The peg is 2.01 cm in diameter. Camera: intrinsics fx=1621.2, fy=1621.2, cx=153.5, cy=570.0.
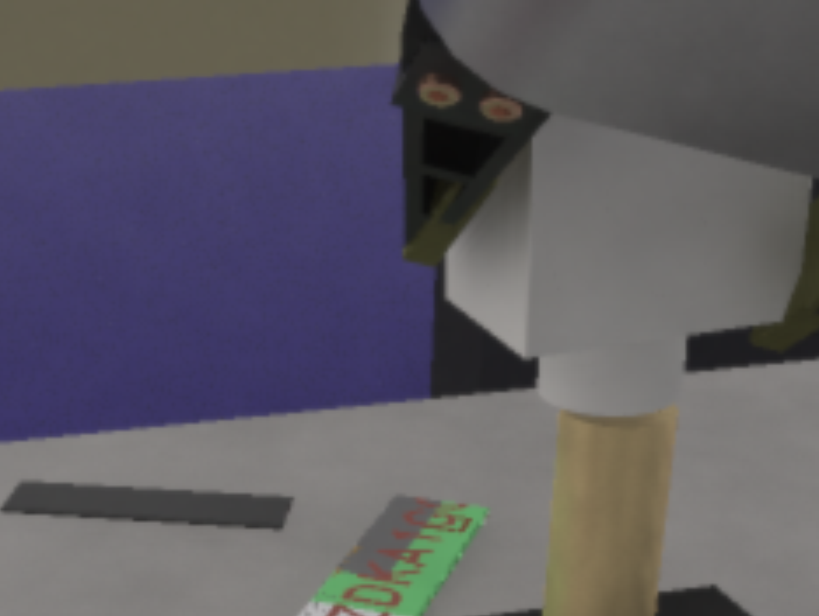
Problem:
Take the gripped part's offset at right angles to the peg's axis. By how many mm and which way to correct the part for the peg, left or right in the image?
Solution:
1.9 mm right
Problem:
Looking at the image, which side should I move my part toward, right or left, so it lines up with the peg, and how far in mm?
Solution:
Right, 1.9 mm
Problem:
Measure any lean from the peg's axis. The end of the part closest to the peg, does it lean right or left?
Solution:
It leans right.
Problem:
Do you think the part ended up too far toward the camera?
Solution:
Yes
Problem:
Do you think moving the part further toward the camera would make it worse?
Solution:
Yes
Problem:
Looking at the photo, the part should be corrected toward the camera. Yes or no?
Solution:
No
